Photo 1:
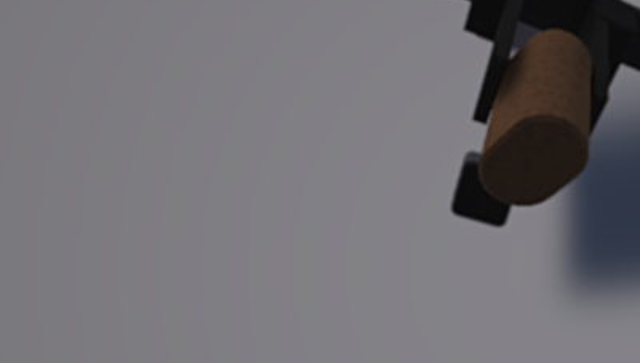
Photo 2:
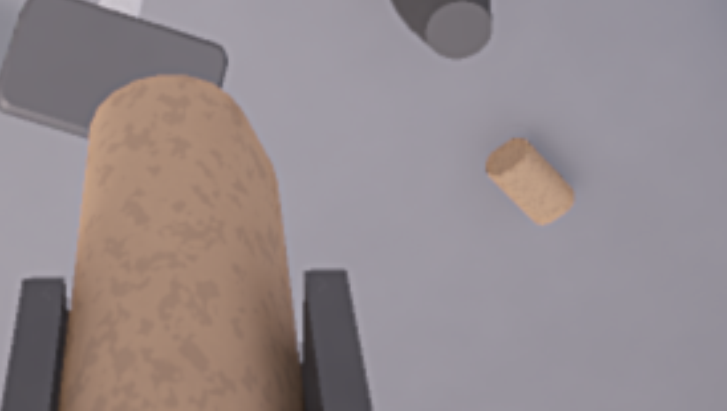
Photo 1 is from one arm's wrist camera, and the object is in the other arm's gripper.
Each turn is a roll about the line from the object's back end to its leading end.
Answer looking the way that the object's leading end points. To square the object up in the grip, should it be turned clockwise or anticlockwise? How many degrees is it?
23° clockwise
